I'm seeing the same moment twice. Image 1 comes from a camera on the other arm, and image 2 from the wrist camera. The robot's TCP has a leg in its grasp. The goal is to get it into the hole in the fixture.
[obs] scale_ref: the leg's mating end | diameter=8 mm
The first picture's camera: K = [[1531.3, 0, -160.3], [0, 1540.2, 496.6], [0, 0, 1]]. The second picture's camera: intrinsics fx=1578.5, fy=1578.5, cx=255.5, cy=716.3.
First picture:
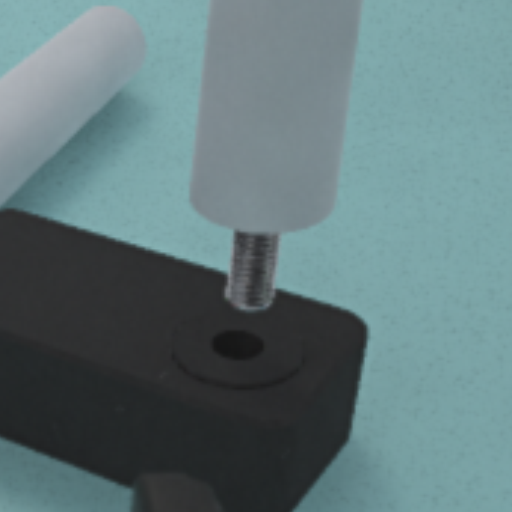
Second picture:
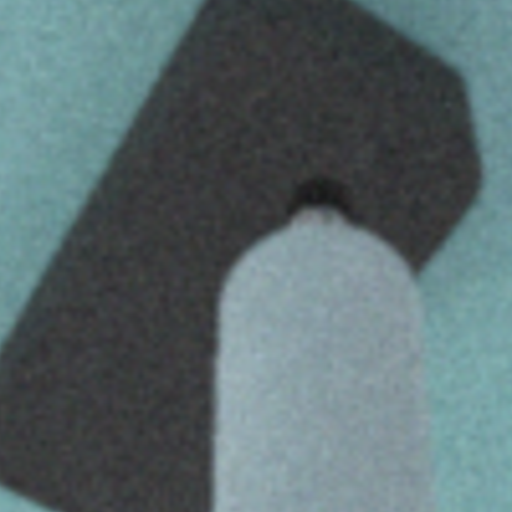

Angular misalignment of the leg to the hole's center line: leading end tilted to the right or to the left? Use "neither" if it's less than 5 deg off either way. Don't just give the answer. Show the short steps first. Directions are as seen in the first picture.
Leading end at [249, 299]
50 mm back along its center line: [283, 18]
If it were straight, that would be at [283, 18]
The difference has a component of 0.0 px to the left
At about 6.85 px/mm, that's 0.0 / 6.85 = 0.0 mm
Its rear end leans asin(0.0 / 50) = 0° that way
=> neither
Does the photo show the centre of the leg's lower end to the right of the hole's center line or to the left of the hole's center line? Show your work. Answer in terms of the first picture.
Leading end at [249, 299], hole at [237, 344]
Gap along the axis ≈ 9.2 mm
Pushed straight in, it lands at [243, 343]
Its miss has a component of 6.2 px to the right
Scale that way ≈ 5.86 px/mm
Offset = 6.2 / 5.86 = 1.1 mm
=> Right
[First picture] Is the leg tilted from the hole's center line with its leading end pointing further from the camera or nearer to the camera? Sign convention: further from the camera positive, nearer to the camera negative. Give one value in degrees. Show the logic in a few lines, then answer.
Leading end at [249, 299]
50 mm back along its center line: [283, 18]
If it were straight, that would be at [283, 18]
The difference has a component of 0.0 px nearer to the camera
At about 2.77 px/mm, that's 0.0 / 2.77 = 0.0 mm
Its rear end leans asin(0.0 / 50) = 0° that way
=> 0
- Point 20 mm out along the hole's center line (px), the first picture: [249, 245]
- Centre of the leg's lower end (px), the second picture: [318, 236]
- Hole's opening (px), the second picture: [321, 210]
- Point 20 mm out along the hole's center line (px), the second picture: [323, 288]
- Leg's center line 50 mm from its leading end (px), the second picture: [323, 470]
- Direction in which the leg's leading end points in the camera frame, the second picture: [0.02, -0.70, 0.71]
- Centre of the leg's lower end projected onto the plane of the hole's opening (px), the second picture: [318, 202]
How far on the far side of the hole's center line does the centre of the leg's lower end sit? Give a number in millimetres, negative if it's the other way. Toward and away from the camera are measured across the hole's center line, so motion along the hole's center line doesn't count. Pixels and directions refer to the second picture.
-1.2
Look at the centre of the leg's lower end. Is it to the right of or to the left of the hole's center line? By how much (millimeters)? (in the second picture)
Left, 0.4 mm
